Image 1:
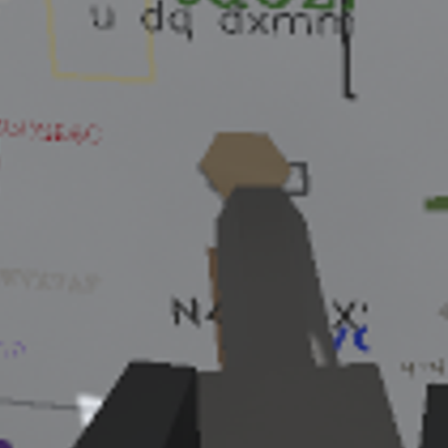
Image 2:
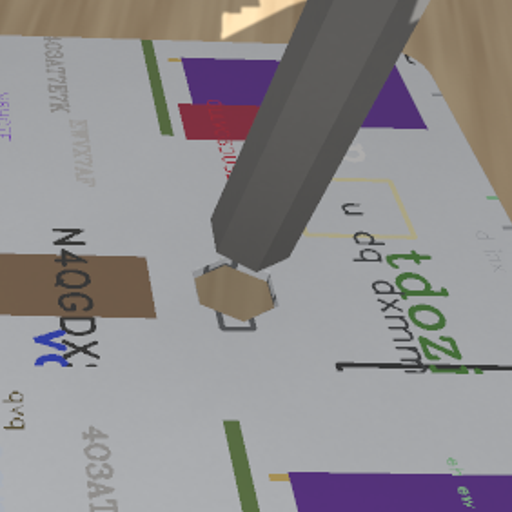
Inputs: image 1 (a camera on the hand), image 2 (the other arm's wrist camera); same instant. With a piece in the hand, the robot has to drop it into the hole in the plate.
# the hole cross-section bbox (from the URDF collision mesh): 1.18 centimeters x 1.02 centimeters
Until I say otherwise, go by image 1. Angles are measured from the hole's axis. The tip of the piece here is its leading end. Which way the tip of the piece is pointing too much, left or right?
It points too much to the left.
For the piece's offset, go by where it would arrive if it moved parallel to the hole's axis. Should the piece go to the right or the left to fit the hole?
It should go to the left.
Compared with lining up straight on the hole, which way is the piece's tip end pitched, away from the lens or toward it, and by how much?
Away from the lens, 7°
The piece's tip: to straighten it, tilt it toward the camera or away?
Toward, by 7°.
